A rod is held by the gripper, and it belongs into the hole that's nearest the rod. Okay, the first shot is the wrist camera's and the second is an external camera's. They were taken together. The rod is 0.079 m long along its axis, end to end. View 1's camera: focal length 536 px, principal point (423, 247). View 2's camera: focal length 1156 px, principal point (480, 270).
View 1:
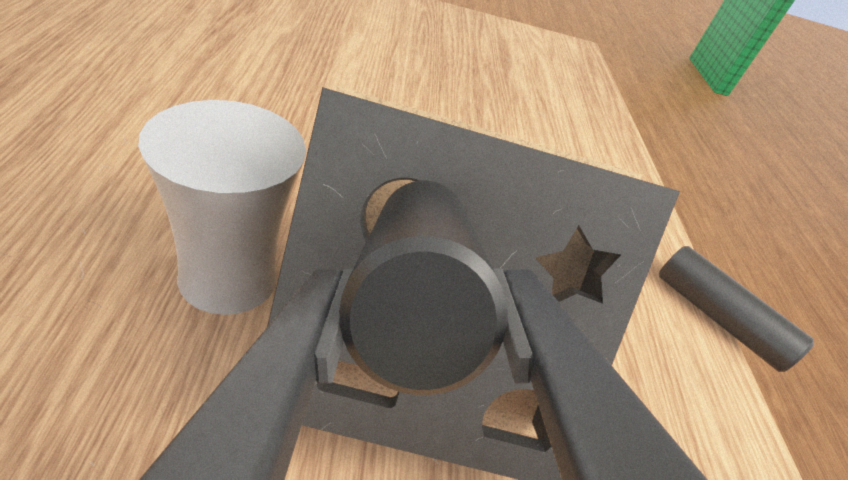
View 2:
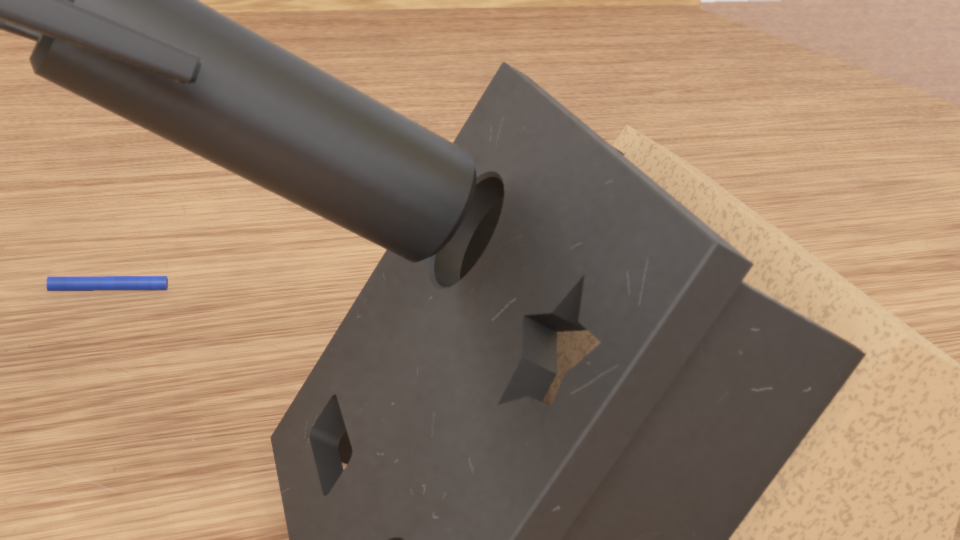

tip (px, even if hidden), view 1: (423, 222)
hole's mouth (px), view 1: (404, 221)
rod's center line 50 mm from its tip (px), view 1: (423, 268)
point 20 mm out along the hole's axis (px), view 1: (402, 235)
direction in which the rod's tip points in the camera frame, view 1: [0.00, -0.23, 0.97]
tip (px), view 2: (445, 209)
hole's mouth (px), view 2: (465, 229)
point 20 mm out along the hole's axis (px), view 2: (382, 186)
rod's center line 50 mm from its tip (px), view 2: (215, 88)
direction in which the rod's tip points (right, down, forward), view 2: [0.81, 0.41, 0.42]
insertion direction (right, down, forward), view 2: [0.81, 0.41, 0.42]
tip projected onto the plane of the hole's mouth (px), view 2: (478, 227)
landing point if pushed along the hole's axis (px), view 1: (423, 217)
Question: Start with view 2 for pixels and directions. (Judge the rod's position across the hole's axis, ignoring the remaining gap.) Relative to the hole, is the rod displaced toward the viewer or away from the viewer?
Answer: Toward the viewer
